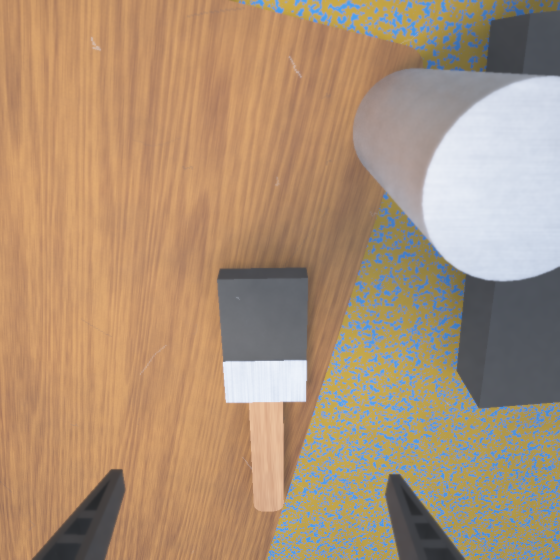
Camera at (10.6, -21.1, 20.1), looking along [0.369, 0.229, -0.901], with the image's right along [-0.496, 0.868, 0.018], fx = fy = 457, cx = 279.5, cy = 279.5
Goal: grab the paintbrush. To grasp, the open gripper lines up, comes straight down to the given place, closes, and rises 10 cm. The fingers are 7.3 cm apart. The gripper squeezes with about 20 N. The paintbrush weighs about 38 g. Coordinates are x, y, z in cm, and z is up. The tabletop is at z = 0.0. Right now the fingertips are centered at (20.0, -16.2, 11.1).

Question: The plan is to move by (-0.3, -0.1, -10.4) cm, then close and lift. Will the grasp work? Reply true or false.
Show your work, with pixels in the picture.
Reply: Open fingertips: (187, 294) and (339, 299)
Their height above the table: 0.6 cm
Way in: clear.
The fingers overlap it by 0.6 cm from their tips.
Width at the pads: 4.1 cm
Once gripped, the pads press on it head-on.
Weight: about 38 g
Center of mass: (265, 385), 5.4 cm horizontally from the middle of where it's gripped
The pads can hold that.
Answer: true

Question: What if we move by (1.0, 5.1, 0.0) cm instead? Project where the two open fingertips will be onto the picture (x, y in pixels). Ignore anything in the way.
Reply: (267, 555) and (499, 558)

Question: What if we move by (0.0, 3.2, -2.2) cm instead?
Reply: (233, 456) and (448, 460)

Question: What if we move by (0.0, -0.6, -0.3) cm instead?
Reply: (106, 464) and (368, 469)

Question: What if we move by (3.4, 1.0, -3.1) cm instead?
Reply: (138, 475) and (335, 479)
